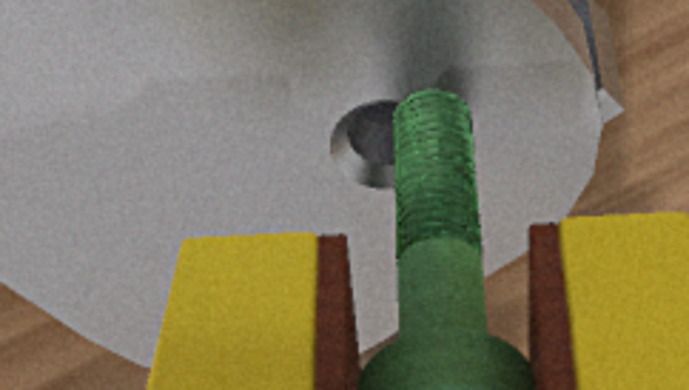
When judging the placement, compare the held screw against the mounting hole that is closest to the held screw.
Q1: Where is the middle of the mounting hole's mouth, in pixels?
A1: (390, 145)

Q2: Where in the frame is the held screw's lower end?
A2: (432, 118)

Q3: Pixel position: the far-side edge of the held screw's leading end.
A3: (433, 148)

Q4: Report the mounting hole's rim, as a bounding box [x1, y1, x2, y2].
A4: [347, 113, 432, 176]

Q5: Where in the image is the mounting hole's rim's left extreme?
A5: (347, 146)

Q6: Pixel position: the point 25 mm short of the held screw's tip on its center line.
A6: (445, 369)

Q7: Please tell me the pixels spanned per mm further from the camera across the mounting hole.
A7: 10.1

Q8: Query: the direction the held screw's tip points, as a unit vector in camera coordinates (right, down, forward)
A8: [-0.10, -0.67, 0.74]

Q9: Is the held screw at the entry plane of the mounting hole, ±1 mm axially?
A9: yes

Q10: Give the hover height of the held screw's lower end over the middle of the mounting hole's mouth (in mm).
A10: 0.2 mm

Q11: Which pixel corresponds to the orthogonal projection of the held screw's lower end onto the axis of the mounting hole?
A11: (390, 146)

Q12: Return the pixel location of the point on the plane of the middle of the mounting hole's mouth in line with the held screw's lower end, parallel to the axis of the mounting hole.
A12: (432, 117)

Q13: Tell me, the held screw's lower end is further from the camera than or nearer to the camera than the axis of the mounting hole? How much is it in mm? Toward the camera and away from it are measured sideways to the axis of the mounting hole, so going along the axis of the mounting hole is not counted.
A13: nearer, 2.6 mm

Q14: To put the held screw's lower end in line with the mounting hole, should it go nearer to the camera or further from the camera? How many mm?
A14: further, 2.6 mm

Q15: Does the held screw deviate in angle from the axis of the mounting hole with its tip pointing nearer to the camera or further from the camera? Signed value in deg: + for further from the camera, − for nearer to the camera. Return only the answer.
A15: 0
